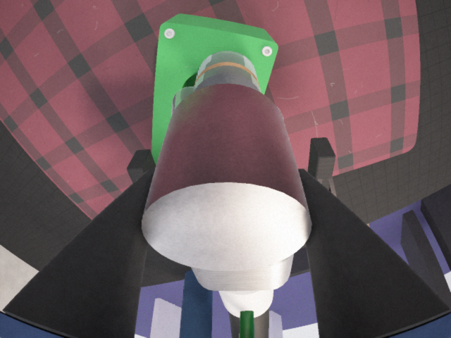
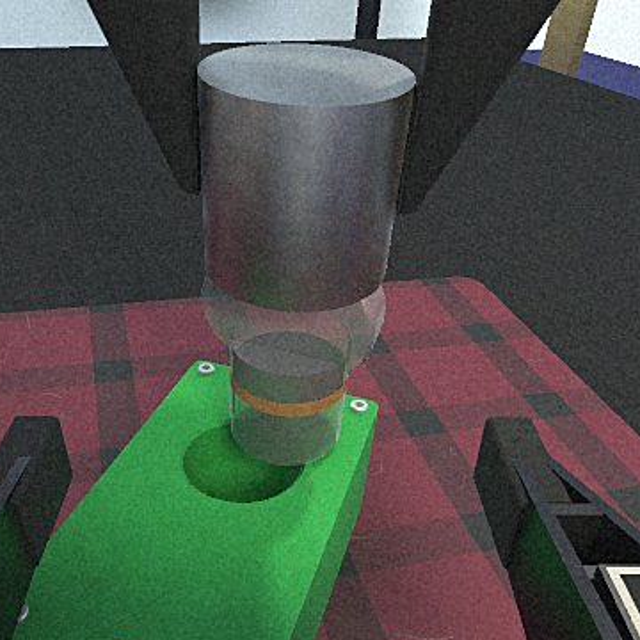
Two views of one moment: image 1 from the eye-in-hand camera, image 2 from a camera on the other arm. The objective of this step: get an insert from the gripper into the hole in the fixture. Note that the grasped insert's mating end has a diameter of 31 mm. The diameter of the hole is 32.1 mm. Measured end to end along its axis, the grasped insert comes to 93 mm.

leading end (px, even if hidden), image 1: (226, 77)
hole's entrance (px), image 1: (208, 98)
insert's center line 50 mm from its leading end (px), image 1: (226, 132)
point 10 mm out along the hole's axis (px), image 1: (207, 106)
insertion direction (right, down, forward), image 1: [0.00, -0.66, 0.75]
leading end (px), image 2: (285, 428)
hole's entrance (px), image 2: (242, 457)
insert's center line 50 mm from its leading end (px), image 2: (294, 272)
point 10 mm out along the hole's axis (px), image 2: (243, 429)
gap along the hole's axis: 1.2 mm
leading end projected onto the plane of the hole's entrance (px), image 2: (285, 431)
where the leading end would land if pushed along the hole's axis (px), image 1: (226, 76)
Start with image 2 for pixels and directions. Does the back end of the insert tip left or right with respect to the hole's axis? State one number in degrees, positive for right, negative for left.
-1
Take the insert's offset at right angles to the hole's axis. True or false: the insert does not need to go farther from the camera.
True
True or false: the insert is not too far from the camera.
False
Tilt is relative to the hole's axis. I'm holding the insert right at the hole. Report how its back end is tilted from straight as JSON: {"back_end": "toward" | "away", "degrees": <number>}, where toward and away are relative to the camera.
{"back_end": "toward", "degrees": 3}
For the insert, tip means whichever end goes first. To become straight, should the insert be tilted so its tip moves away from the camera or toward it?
It should be tilted so its tip moves toward the camera.
